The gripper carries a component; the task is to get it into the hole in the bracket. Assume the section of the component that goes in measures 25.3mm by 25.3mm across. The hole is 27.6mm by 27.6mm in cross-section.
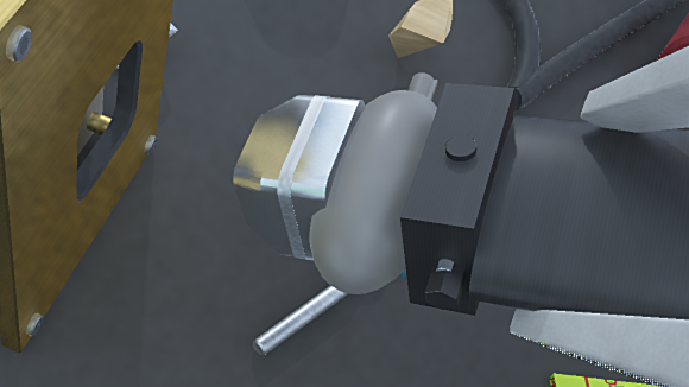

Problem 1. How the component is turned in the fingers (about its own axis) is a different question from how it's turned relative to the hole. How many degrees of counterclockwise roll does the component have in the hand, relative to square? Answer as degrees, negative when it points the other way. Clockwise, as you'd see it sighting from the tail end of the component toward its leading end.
-24.1
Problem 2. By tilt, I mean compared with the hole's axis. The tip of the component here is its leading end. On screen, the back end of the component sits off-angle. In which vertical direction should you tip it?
Down
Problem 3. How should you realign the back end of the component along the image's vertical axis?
Tilt it down
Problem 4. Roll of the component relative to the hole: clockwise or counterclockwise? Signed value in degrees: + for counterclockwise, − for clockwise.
+4.6
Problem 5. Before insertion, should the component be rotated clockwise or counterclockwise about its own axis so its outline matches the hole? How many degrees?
clockwise, 4.6 deg
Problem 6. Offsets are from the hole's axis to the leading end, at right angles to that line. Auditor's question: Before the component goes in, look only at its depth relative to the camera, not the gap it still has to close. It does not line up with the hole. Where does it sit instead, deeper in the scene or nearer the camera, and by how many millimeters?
Deeper in the scene, 2 mm
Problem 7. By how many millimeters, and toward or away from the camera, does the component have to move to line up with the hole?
2 mm toward the camera.
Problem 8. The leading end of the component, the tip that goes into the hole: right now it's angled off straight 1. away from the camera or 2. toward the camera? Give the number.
1
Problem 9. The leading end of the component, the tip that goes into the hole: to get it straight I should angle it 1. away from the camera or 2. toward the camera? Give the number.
2
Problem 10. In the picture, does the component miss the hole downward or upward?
It misses upward in the picture.
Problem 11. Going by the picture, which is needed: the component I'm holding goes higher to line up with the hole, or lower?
lower
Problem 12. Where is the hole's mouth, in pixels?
(109, 122)
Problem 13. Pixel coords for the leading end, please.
(255, 170)
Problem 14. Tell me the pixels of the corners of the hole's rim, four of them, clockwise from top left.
(142, 34), (134, 122), (77, 206), (79, 121)
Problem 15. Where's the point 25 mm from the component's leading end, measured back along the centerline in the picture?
(379, 187)
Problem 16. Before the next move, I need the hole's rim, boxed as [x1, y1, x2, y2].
[77, 34, 142, 206]
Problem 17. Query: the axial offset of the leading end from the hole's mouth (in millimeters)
32 mm
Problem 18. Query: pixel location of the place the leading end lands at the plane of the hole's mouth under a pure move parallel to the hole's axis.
(116, 114)
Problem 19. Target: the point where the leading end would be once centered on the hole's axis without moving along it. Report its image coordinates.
(250, 179)
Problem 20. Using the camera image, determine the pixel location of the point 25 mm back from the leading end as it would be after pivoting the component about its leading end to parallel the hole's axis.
(373, 218)
